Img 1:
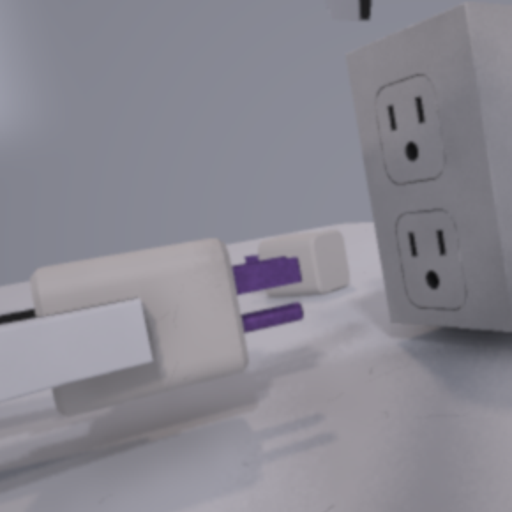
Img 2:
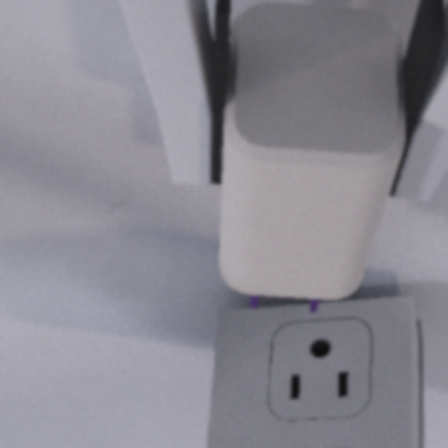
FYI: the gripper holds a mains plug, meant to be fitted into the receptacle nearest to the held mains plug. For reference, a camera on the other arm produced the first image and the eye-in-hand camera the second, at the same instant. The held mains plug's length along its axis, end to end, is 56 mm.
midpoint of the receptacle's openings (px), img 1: (429, 260)
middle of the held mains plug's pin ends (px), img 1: (297, 288)
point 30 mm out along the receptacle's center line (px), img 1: (347, 282)
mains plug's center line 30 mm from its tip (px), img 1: (173, 314)
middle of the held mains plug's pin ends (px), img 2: (284, 278)
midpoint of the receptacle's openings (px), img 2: (319, 368)
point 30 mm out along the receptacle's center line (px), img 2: (298, 308)
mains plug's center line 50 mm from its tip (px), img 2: (312, 106)
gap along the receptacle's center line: 45.4 mm
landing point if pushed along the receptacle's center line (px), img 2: (319, 374)
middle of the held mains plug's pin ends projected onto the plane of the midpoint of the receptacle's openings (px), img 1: (428, 254)
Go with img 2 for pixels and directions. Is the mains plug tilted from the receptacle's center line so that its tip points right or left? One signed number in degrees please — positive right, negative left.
-16
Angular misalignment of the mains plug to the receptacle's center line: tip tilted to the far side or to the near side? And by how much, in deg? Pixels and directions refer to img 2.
far side, 6 degrees
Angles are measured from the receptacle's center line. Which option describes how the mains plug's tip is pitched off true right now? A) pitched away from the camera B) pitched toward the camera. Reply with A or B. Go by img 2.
A
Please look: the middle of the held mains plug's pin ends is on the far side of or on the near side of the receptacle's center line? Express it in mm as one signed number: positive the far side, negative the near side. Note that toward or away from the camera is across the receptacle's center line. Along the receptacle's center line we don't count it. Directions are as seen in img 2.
-1.9
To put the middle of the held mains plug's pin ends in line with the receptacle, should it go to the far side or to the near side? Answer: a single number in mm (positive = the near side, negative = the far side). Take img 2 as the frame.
-1.9
